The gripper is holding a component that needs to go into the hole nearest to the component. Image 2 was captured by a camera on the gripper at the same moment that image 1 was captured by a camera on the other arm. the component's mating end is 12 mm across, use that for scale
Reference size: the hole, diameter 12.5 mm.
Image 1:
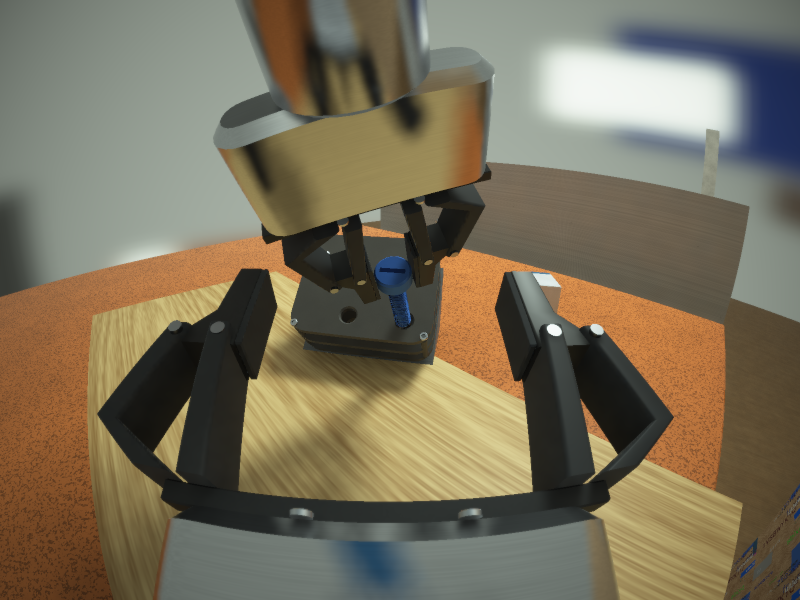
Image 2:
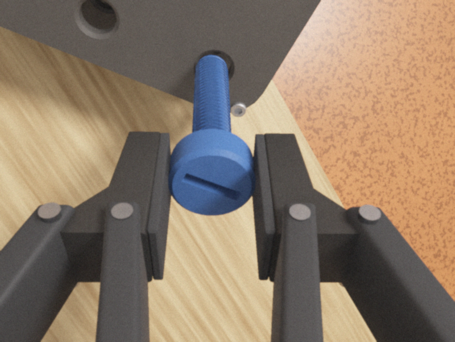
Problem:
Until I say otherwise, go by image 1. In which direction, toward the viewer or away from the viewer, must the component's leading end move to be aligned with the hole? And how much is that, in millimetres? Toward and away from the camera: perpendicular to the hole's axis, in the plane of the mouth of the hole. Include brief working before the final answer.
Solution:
Image 1: tip at (403, 320), hole at (404, 320)
Image 2: tip at (211, 69), hole at (214, 68)
Let g be the gap along the axis, d the offset away from image 1's camera, and s the offset to the right in image 1
s ≈ -0.9 mm
In image 1 it looks 0.0 mm out along the axis: 0.42 g + 0.91 d = 0.0
In image 2 it looks 0.3 mm out along the axis: 0.48 g - 0.87 d + 0.09 s = 0.3
Solving: g = 0.4 mm, d = -0.2 mm
So: away, 0.2 mm
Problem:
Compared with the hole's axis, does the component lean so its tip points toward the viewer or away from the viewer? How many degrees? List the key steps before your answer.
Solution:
If it were straight, the component would be seen about 25° from end-on
It's seen about 27° from end-on
Its rear end leans 27 - 25 = 2° away from the viewer, so its tip points toward the viewer
So: toward, 2 degrees
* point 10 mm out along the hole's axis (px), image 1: (403, 314)
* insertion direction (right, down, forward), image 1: [0.10, 0.46, 0.88]
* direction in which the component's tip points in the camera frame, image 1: [0.10, 0.50, 0.86]
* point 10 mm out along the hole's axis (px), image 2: (214, 82)
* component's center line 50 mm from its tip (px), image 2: (211, 150)
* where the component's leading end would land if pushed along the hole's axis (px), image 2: (211, 68)
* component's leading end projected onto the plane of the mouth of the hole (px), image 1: (403, 320)
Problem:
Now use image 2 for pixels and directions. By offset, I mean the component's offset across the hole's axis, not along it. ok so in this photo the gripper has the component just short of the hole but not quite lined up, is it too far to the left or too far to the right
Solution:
too far to the left
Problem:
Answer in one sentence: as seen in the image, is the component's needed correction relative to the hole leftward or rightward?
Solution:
Its needed correction is rightward.
